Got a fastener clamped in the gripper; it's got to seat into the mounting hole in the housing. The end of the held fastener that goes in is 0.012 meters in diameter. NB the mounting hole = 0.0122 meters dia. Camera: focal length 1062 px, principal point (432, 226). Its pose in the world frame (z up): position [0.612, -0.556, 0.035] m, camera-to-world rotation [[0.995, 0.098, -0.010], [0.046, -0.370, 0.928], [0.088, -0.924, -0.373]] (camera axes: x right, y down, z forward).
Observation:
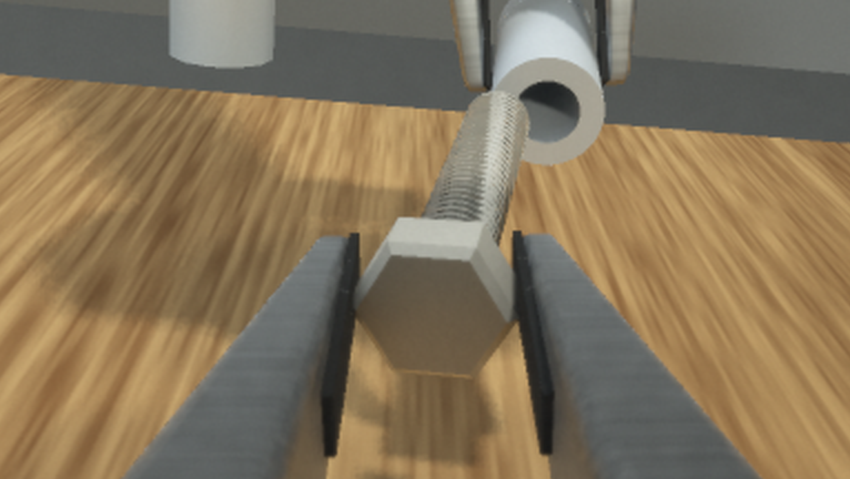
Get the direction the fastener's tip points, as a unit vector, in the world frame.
[0.12, 0.99, 0.09]
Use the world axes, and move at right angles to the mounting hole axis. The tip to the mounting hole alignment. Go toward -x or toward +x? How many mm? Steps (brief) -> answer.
Move to the right ≈ 8.9 mm, along [0.99, -0.04, 0.10]
Move away from the viewer ≈ 0.5 mm, along [0.10, 0.09, -0.99]
x: 8.9 × 0.99 + 0.5 × 0.1 = 8.9 mm
=> +x, 8.9 mm
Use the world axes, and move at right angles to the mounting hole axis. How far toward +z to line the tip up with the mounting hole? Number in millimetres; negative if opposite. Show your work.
Move to the right ≈ 8.9 mm, along [0.99, -0.04, 0.10]
Move away from the viewer ≈ 0.5 mm, along [0.10, 0.09, -0.99]
z: 8.9 × 0.1 + 0.5 × -0.99 = 0.4 mm
=> 0.4
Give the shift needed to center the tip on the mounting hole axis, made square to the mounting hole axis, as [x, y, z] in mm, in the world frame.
[8.9, -0.3, 0.3]
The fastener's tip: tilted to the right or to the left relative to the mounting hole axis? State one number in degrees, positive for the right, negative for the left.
5
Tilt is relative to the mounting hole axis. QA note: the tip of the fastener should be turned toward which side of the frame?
Left
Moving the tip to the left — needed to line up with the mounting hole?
No
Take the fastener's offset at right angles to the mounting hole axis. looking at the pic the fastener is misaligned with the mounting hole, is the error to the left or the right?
to the left
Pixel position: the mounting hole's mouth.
(547, 112)
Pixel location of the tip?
(497, 121)
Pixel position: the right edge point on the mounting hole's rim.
(580, 112)
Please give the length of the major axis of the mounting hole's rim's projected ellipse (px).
67 px
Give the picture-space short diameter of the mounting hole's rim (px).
62 px
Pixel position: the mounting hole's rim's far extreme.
(545, 143)
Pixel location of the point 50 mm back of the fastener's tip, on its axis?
(454, 247)
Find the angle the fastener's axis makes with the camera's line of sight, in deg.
21°
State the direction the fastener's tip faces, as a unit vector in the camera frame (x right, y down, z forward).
[0.17, -0.44, 0.88]
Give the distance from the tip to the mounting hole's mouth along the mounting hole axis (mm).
6.2 mm
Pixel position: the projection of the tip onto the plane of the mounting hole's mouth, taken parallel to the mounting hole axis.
(498, 109)
